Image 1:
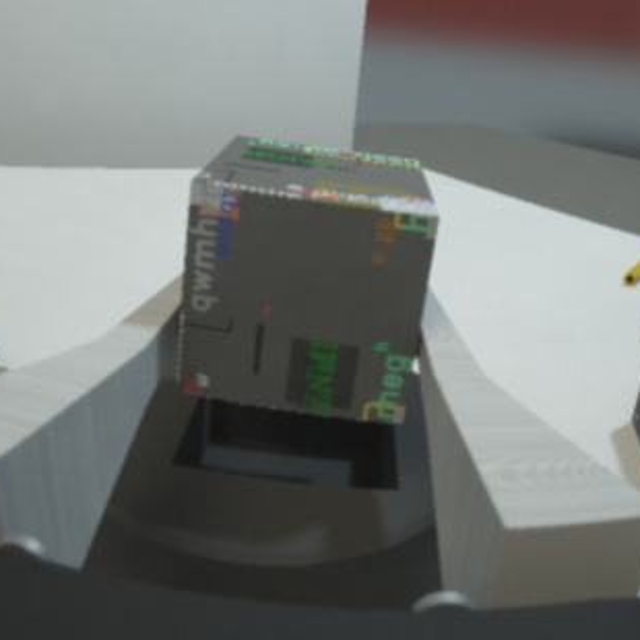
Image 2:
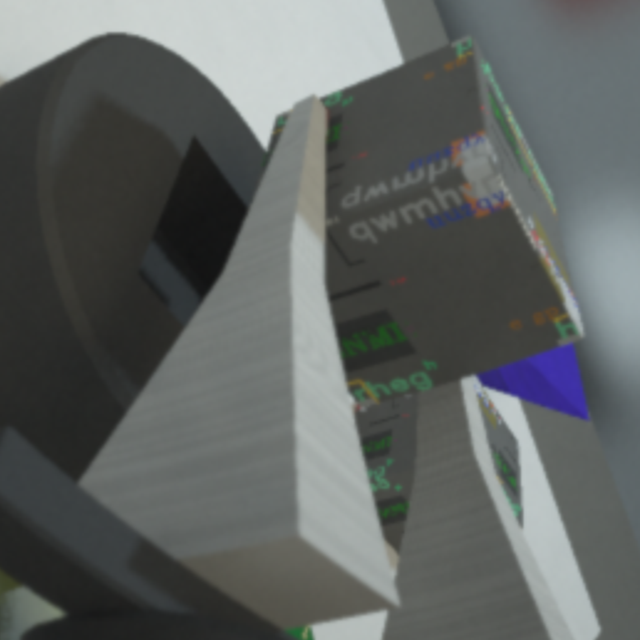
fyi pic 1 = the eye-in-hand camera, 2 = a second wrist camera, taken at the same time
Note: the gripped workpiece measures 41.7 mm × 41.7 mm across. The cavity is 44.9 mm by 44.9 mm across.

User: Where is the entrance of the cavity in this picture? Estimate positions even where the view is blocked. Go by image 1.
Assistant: [293, 422]
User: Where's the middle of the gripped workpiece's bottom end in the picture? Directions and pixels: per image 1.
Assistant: [297, 359]
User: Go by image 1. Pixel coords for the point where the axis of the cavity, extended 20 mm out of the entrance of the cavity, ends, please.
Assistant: [299, 347]
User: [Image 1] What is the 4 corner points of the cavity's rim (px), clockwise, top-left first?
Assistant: [213, 364], [390, 384], [399, 490], [170, 464]
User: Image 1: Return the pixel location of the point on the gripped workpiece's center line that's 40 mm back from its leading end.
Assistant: [320, 180]
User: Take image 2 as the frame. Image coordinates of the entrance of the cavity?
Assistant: [234, 278]
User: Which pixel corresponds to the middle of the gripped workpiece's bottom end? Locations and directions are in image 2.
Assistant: [313, 258]
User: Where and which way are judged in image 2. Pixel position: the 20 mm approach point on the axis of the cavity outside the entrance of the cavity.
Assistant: [321, 245]
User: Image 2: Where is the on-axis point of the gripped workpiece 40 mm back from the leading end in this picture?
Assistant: [515, 185]
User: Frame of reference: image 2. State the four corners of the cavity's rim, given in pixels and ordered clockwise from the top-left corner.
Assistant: [193, 133], [303, 279], [282, 429], [137, 273]
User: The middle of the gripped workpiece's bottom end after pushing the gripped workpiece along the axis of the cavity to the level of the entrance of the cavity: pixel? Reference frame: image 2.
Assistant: [231, 288]
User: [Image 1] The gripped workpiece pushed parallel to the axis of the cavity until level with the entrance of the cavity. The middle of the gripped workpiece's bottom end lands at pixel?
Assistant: [292, 429]
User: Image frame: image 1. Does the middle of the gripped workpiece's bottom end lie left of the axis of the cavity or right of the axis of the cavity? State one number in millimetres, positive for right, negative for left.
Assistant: -0.2
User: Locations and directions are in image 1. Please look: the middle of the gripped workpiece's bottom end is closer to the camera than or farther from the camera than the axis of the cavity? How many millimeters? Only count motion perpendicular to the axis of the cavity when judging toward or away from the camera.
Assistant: Closer, 3.0 mm
